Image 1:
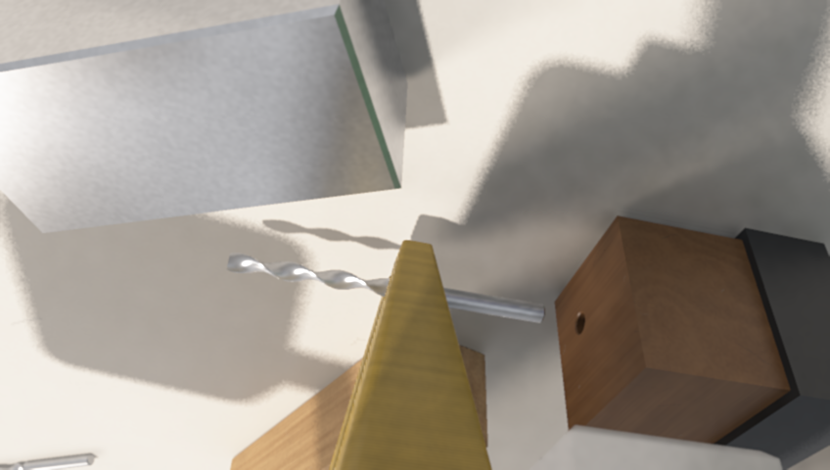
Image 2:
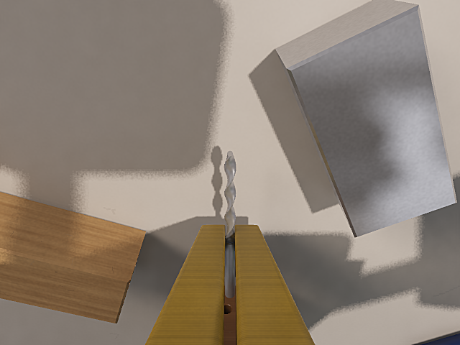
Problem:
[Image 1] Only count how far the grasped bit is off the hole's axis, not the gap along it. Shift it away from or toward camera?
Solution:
Away

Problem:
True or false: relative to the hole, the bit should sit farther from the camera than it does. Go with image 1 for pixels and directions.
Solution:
True

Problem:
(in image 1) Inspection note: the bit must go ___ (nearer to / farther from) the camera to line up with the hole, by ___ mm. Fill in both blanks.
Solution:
Farther from, 1.1 mm
